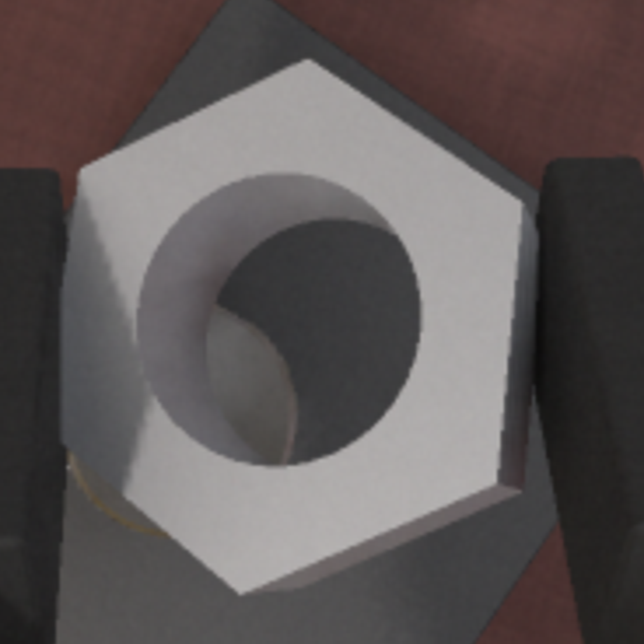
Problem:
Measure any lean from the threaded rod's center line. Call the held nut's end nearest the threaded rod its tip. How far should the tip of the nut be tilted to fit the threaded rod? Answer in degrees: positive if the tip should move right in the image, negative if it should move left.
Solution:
-16°
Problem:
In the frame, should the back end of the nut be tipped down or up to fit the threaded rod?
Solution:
down
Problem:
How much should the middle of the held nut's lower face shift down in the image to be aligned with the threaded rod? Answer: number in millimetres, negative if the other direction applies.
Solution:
7.0
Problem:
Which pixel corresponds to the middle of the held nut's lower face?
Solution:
(329, 345)
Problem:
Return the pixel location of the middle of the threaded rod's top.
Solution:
(178, 418)
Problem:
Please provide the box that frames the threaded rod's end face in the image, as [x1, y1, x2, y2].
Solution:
[67, 306, 289, 532]
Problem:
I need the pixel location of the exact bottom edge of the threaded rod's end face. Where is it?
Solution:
(177, 532)
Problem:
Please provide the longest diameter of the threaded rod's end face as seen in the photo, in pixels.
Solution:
226 px
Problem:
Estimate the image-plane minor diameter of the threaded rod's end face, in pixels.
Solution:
220 px
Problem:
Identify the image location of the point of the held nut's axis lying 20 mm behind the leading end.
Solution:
(276, 317)
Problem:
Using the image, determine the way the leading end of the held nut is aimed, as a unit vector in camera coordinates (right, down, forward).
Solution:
[0.27, 0.25, 0.93]
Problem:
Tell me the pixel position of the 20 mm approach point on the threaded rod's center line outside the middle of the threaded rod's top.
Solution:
(171, 428)
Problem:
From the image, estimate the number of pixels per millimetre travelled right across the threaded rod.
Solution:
10.2
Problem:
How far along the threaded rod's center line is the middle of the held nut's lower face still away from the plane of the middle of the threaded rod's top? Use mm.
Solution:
Unclear from nearly end-on: roughly 0 to 9 mm. A side view would settle it.
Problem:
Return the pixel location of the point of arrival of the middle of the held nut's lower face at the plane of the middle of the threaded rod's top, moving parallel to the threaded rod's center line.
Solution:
(325, 345)
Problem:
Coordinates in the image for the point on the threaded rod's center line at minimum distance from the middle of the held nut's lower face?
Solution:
(176, 421)
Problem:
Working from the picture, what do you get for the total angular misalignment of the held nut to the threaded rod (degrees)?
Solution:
18°
